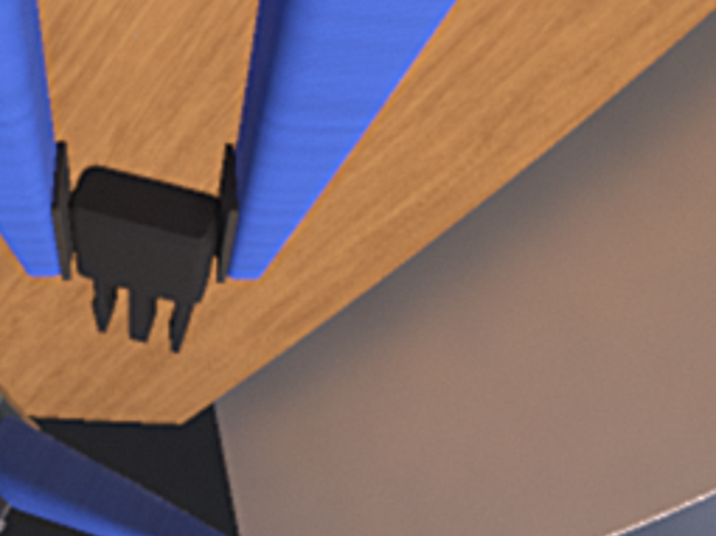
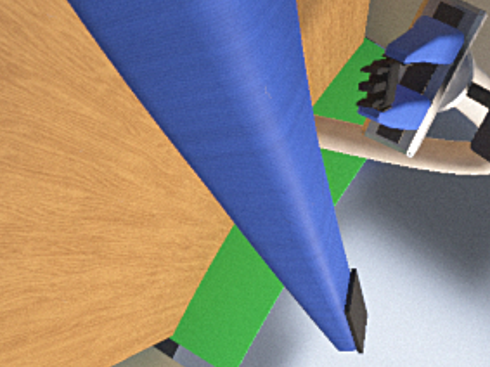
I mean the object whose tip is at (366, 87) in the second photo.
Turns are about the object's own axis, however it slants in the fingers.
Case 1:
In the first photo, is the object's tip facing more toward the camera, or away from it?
away
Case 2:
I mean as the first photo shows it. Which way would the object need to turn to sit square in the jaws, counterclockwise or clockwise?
counterclockwise
